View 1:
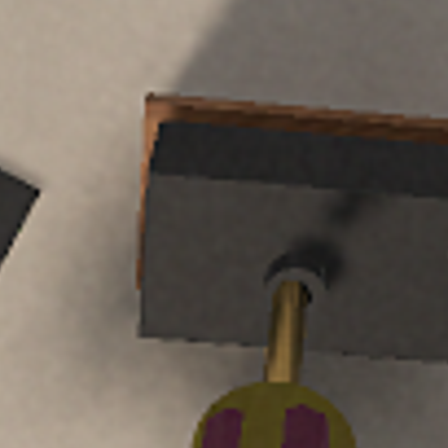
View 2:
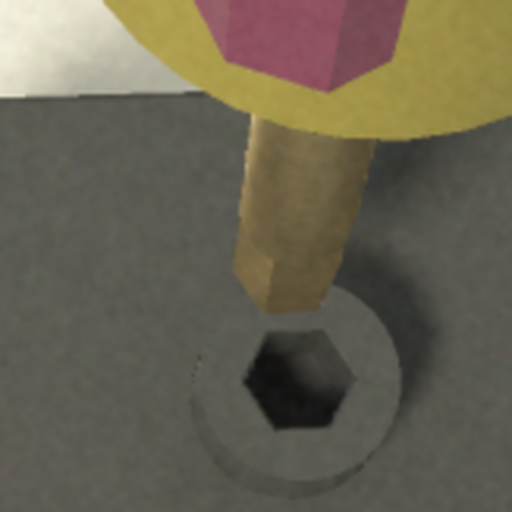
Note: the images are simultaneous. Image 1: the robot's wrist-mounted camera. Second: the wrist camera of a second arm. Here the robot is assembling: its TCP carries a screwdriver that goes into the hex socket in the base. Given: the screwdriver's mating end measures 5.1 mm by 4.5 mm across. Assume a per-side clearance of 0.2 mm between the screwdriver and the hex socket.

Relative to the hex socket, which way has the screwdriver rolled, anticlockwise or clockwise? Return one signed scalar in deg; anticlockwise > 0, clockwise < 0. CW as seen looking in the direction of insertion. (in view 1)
+2
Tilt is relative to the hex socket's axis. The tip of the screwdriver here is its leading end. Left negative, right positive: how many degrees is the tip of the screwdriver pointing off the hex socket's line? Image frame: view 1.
2°
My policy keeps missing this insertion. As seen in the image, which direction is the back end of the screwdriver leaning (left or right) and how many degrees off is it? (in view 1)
Left, 2 degrees
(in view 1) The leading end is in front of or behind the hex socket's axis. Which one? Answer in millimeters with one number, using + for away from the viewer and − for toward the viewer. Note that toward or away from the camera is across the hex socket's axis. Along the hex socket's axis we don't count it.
-4.1
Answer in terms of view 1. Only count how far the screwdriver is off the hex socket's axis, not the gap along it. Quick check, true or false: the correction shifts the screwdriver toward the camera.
False
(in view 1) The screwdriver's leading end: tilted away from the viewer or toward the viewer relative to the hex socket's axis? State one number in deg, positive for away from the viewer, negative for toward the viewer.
+3
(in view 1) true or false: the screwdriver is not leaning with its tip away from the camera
false
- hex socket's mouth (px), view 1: (295, 297)
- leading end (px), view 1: (290, 292)
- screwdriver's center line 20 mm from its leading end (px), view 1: (285, 347)
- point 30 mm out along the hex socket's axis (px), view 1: (293, 389)
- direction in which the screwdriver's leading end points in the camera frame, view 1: [0.04, -0.41, 0.91]
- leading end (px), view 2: (286, 269)
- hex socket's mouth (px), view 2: (299, 378)
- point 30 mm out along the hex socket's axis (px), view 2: (369, 242)
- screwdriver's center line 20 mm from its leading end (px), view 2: (311, 141)
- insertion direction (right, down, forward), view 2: [-0.05, 0.32, 0.95]
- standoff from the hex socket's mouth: 7.0 mm
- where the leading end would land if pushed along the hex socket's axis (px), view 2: (274, 299)
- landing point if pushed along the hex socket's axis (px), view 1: (290, 273)
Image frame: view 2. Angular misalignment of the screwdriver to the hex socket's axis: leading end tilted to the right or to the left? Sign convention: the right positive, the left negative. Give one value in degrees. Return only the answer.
+2
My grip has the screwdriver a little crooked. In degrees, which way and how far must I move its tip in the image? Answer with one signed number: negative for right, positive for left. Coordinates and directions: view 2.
2°
